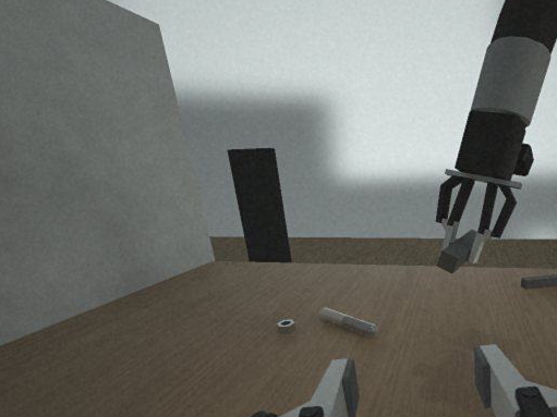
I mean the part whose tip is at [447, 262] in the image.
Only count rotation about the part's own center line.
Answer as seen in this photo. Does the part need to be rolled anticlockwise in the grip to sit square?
Yes
